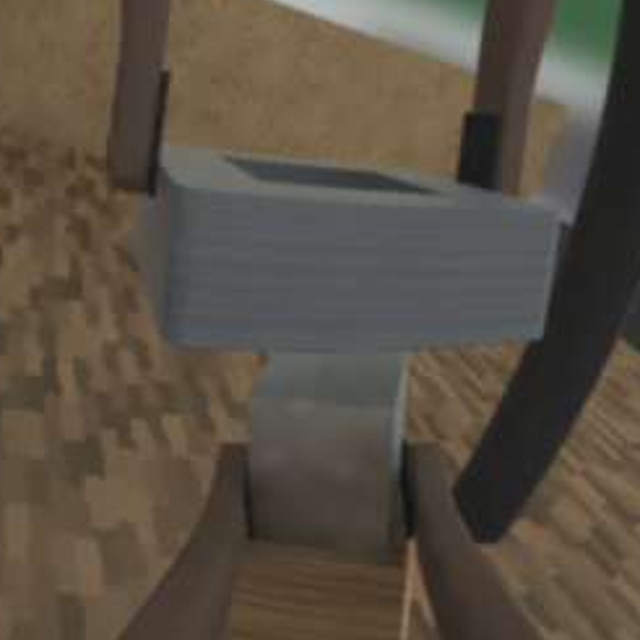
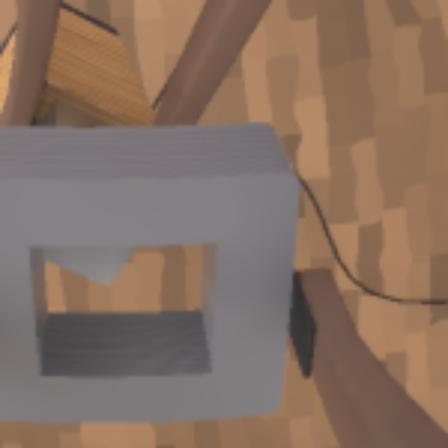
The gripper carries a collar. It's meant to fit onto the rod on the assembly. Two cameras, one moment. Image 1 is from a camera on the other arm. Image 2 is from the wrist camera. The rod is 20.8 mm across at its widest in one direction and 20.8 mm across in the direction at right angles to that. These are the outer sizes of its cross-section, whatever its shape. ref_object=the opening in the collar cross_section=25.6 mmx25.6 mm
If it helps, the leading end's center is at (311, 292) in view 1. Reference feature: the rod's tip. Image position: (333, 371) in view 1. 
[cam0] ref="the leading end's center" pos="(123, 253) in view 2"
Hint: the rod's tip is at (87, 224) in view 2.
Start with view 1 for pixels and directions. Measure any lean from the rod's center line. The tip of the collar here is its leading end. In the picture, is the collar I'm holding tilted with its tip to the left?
Yes

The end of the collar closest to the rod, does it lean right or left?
It leans left.

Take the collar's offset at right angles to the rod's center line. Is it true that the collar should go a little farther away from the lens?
Yes

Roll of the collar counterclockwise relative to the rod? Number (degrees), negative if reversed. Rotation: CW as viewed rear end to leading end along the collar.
30

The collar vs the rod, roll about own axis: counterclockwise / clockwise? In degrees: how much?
30° counterclockwise

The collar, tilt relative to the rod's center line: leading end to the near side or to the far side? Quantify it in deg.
4° to the near side
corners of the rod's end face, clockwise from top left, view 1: (283, 339), (407, 349), (394, 408), (247, 393)
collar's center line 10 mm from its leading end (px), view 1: (319, 224)
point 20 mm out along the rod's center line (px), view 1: (335, 248)
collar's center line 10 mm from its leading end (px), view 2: (124, 288)
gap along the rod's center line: 14.5 mm
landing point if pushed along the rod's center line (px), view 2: (112, 211)
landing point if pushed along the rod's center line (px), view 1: (310, 382)
